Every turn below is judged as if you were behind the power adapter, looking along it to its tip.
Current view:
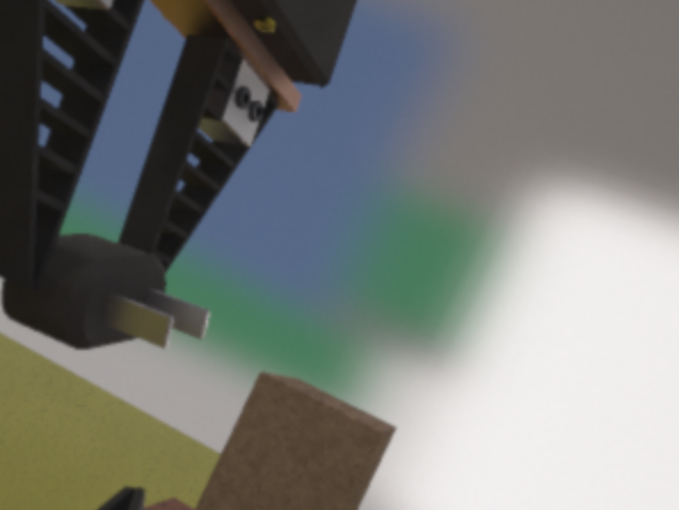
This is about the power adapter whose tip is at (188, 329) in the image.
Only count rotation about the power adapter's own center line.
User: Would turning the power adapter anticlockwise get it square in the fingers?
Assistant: yes
